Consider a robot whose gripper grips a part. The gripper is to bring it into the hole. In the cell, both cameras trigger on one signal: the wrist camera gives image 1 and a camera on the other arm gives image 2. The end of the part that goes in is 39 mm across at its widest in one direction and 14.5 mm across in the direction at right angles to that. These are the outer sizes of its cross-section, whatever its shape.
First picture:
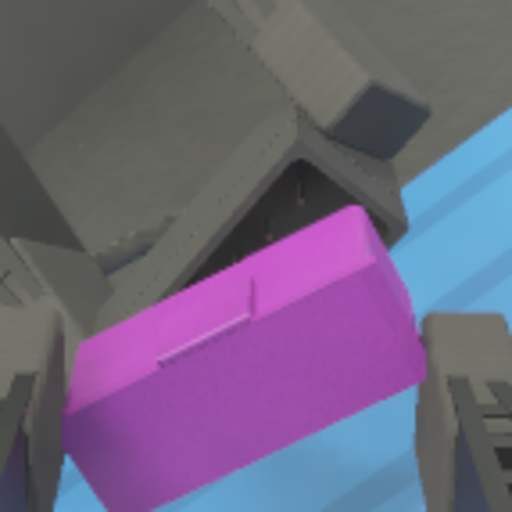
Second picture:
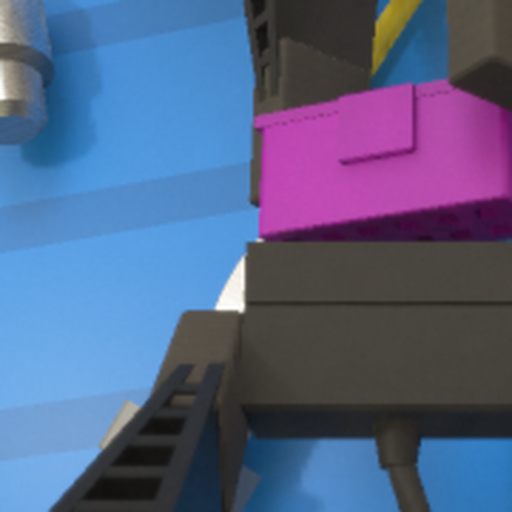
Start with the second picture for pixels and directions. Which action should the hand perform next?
Twist the part 22 deg counterclockwise, as seen from its rear end. Then slide it straight in.

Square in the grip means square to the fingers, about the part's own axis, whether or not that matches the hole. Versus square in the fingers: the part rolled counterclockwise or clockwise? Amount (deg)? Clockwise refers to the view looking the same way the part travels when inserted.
29 deg counterclockwise

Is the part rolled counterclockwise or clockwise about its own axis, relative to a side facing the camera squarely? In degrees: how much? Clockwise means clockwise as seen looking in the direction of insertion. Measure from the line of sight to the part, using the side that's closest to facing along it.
22 deg clockwise

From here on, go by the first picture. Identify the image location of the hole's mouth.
(241, 310)

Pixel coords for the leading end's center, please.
(242, 323)

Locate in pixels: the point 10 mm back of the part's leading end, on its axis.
(241, 360)

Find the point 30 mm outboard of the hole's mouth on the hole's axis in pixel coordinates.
(240, 425)

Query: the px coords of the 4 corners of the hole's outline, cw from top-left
(298, 152), (394, 230), (189, 453), (95, 386)

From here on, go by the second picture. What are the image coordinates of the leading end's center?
(396, 236)

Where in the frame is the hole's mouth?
(398, 265)

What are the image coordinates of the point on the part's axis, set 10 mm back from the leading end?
(396, 174)

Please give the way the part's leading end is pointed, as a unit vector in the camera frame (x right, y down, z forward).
[-0.01, 0.95, -0.32]

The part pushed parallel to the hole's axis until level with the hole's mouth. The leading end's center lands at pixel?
(396, 265)

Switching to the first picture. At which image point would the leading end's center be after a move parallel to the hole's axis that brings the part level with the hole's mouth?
(242, 308)

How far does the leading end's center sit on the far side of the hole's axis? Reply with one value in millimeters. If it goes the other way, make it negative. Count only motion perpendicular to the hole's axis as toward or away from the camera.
-0.3

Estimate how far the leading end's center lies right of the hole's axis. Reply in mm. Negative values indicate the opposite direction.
+0.1
